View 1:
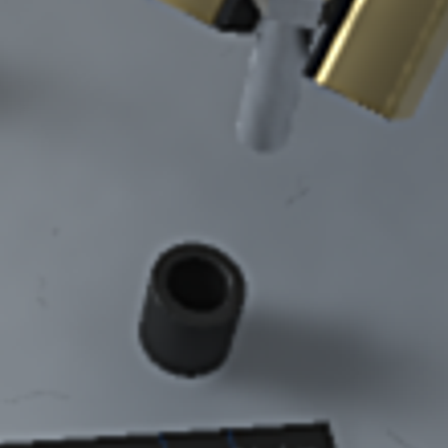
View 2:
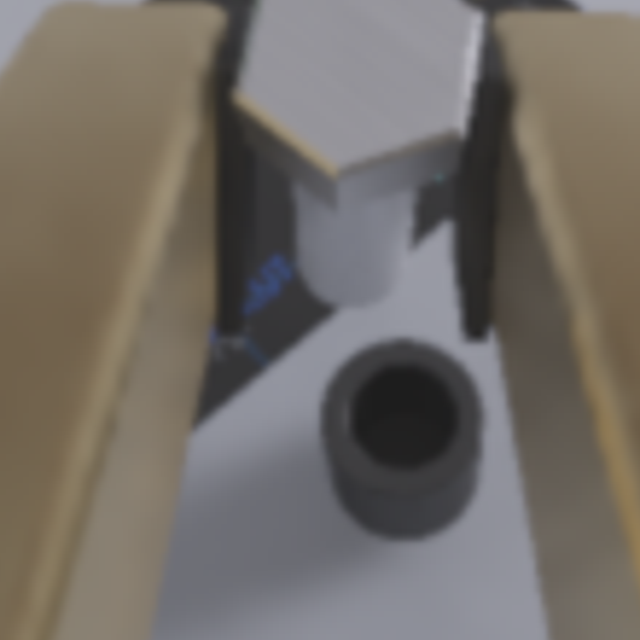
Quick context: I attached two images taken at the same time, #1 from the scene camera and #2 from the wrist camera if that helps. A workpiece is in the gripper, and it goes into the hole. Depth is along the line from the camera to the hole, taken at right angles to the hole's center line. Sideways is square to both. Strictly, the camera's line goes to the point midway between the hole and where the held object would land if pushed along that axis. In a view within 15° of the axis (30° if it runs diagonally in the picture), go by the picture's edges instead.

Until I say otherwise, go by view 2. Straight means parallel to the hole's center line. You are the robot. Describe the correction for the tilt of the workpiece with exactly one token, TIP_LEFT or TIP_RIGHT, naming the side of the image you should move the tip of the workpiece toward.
TIP_RIGHT
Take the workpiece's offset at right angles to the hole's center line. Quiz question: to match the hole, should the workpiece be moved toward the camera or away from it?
Away from it
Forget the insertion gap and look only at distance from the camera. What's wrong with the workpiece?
Too close to the camera.
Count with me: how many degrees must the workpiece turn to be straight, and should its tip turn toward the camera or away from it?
6 degrees, toward the camera.
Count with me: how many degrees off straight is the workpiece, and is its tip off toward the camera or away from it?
6 degrees, away from the camera.
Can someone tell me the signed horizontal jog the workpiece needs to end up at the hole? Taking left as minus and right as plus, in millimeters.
+4 mm
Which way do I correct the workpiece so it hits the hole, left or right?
right
